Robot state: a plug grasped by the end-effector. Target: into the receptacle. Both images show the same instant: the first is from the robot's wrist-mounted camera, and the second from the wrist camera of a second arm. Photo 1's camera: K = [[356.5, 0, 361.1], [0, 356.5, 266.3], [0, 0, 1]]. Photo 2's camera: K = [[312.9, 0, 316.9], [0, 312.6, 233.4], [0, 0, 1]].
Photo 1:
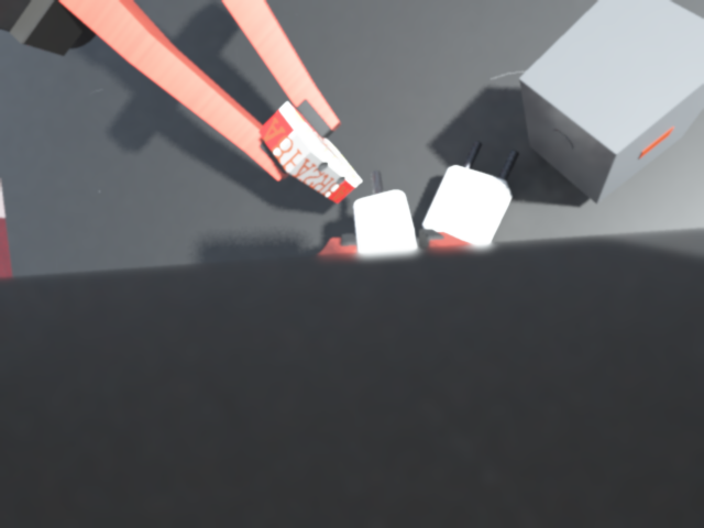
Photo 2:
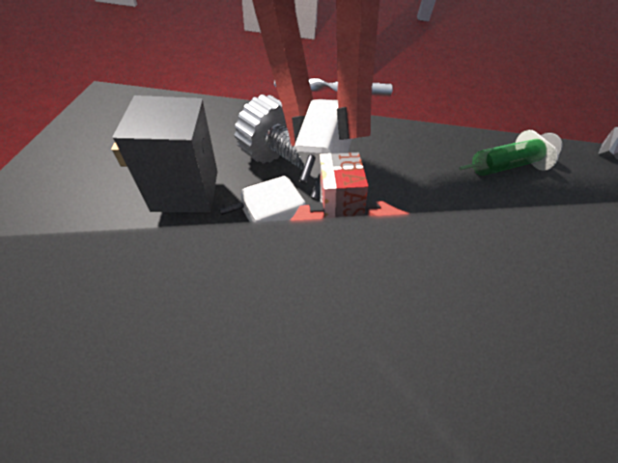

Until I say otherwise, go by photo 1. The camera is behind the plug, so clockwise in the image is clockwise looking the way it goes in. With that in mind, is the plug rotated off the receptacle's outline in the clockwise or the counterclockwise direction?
It's rotated off in the clockwise direction.
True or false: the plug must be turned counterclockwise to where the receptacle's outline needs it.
True
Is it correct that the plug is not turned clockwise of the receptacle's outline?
No
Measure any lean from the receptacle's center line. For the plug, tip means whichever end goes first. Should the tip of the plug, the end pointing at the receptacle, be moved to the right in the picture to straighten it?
No
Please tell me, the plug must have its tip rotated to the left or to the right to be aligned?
To the left.
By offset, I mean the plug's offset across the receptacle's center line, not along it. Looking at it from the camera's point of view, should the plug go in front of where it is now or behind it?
front
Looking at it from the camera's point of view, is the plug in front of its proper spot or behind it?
behind
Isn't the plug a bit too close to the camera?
No
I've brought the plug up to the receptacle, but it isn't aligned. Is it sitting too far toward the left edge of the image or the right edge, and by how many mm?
The right edge, 12.9 mm
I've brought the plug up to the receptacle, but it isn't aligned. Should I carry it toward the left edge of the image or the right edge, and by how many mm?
The left edge, 12.9 mm
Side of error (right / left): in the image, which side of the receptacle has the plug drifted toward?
Right
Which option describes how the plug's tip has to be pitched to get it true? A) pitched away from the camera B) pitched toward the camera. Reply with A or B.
B
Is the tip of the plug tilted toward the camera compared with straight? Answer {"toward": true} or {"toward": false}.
{"toward": false}
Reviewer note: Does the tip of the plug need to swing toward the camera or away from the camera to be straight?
The tip needs to swing 24° toward the camera.
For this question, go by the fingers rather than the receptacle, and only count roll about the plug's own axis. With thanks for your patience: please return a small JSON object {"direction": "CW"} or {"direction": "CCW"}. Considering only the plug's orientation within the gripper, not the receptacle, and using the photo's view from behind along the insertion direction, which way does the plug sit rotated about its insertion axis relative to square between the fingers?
{"direction": "CCW"}
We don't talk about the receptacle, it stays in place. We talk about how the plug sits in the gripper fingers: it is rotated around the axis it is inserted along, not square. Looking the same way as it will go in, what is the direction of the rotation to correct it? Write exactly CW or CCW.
CW
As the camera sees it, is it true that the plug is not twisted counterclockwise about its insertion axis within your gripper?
No
